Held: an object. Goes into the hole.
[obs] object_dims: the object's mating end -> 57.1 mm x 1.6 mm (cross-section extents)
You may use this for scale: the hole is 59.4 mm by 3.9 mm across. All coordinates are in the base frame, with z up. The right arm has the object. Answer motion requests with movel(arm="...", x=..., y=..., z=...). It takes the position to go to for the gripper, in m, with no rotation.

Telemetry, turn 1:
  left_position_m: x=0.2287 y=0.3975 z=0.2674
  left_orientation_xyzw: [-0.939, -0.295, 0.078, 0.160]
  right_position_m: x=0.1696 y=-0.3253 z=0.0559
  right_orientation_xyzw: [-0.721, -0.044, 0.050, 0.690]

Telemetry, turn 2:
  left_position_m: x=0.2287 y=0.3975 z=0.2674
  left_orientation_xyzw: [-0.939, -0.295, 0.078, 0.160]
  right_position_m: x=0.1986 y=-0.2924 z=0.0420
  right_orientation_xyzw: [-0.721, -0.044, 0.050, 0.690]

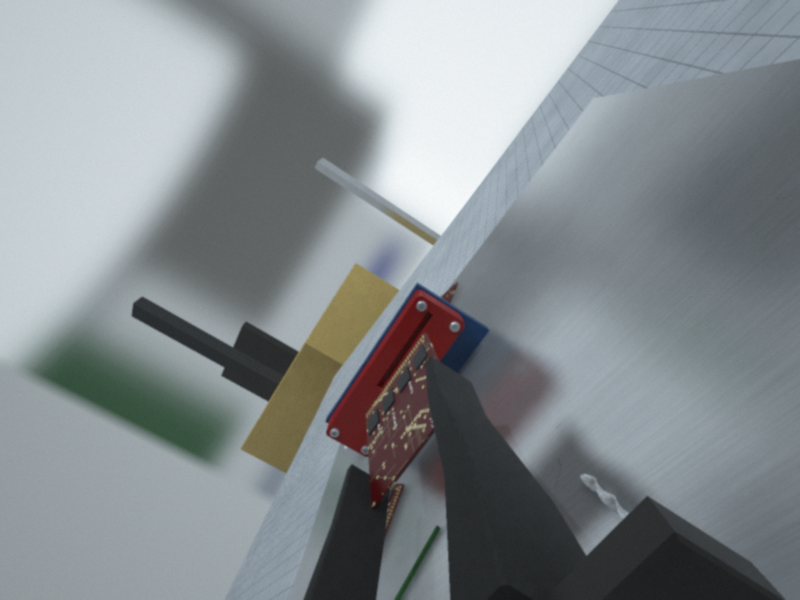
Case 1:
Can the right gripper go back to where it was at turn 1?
movel(arm="right", x=0.1696, y=-0.3253, z=0.0559)
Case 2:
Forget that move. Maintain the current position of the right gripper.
movel(arm="right", x=0.1986, y=-0.2924, z=0.0420)
